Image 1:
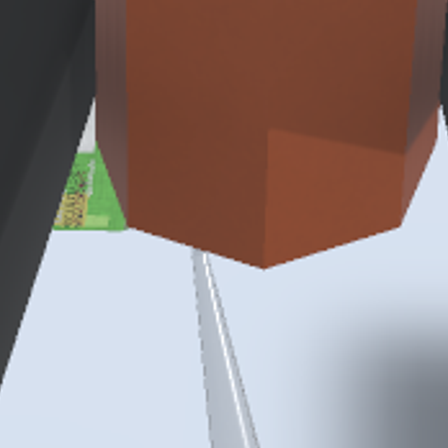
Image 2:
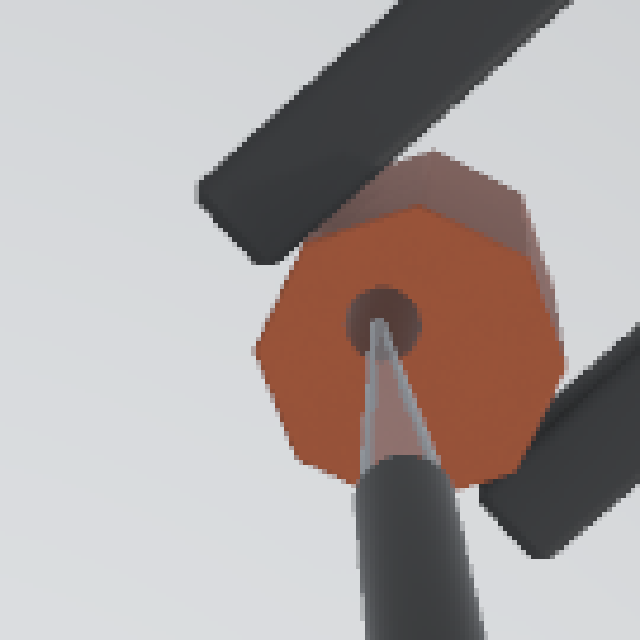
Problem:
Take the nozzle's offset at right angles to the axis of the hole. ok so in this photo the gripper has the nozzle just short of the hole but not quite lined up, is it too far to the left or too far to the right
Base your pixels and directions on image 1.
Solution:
too far to the left
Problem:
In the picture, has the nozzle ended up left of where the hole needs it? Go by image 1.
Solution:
Yes
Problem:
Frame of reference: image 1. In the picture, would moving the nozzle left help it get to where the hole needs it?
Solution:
No
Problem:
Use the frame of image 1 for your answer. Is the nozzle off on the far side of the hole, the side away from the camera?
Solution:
No
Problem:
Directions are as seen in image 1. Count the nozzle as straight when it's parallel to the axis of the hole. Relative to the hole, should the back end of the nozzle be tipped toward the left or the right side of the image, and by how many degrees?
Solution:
Toward the left side, 9 degrees
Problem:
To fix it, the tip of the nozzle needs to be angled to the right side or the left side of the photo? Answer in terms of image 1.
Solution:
It needs to be angled to the right side.
